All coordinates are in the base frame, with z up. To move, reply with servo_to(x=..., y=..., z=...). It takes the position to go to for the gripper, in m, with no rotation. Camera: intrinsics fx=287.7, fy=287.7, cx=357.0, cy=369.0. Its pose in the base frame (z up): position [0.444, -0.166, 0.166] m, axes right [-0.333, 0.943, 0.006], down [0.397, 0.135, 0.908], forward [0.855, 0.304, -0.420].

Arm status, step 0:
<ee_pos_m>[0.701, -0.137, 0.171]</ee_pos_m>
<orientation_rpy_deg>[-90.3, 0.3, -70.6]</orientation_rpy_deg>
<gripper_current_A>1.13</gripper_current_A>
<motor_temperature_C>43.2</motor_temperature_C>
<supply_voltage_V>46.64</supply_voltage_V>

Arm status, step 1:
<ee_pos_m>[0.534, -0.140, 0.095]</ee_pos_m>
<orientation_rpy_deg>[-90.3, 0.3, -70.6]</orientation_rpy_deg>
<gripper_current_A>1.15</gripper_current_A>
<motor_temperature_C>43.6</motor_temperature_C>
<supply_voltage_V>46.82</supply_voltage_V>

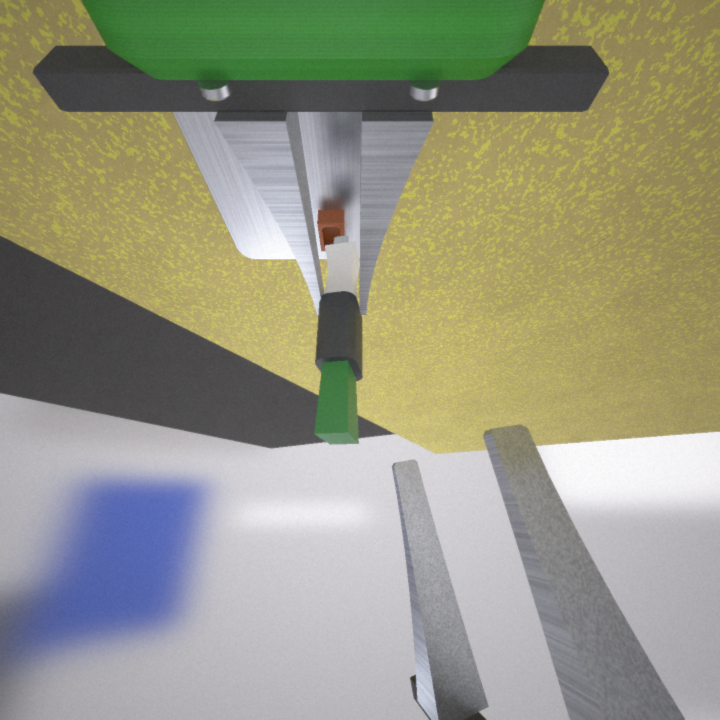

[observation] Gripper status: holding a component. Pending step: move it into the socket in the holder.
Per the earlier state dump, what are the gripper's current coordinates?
[0.534, -0.140, 0.095]
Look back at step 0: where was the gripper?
[0.701, -0.137, 0.171]
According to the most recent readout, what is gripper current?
1.15 A
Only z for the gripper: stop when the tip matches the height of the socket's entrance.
servo_to(x=0.534, y=-0.140, z=0.087)
